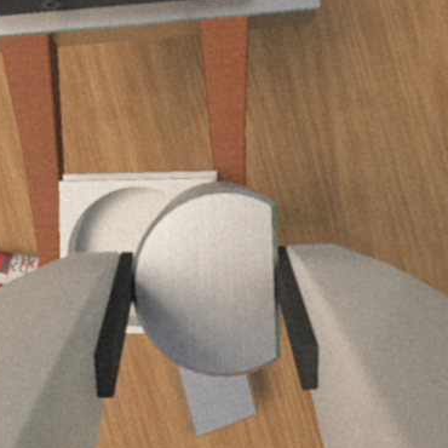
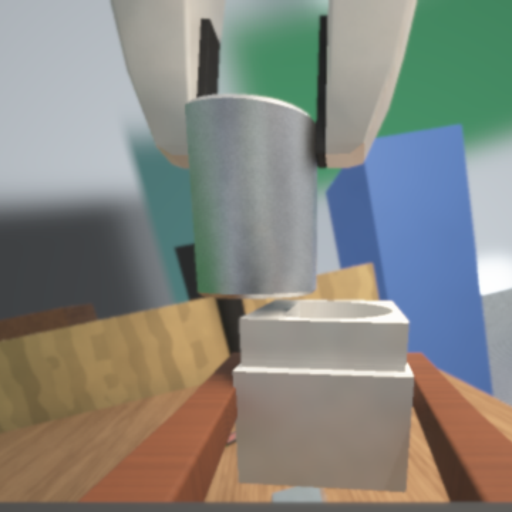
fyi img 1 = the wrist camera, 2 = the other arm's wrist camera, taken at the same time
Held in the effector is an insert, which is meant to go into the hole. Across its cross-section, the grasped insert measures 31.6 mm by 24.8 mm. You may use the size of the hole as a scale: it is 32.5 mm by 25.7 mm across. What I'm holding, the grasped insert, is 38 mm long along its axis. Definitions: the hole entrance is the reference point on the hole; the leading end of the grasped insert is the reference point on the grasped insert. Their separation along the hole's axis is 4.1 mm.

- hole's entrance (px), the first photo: [137, 256]
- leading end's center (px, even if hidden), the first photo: [218, 251]
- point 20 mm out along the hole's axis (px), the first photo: [127, 270]
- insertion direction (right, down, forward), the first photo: [-0.02, 0.02, 1.00]
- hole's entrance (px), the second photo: [328, 308]
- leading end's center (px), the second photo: [254, 291]
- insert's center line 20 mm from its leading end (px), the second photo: [251, 208]
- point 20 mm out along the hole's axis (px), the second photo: [329, 226]
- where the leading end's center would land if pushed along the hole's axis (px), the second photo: [254, 307]
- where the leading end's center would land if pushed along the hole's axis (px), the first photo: [218, 248]
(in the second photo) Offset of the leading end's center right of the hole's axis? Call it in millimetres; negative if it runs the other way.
-18.8
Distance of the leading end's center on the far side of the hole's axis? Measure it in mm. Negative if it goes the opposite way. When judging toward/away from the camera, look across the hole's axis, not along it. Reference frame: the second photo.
1.9
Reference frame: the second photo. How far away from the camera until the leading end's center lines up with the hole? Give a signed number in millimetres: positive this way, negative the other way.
-1.9
